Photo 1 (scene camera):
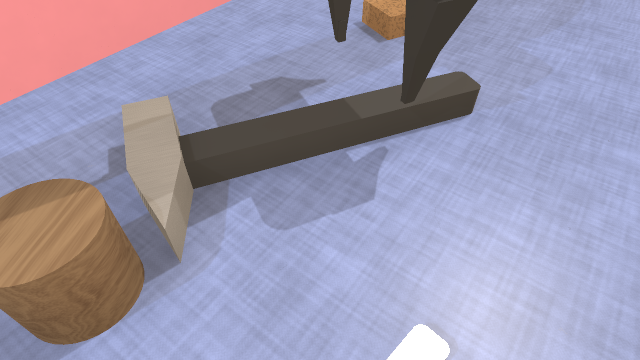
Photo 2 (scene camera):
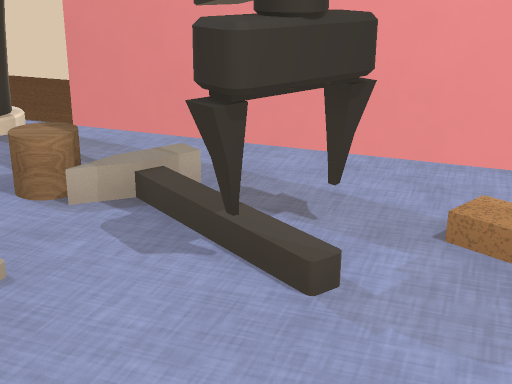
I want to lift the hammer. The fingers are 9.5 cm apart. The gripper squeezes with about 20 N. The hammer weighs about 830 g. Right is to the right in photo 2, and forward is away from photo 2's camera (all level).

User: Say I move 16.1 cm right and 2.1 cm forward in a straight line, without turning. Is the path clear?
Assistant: Yes
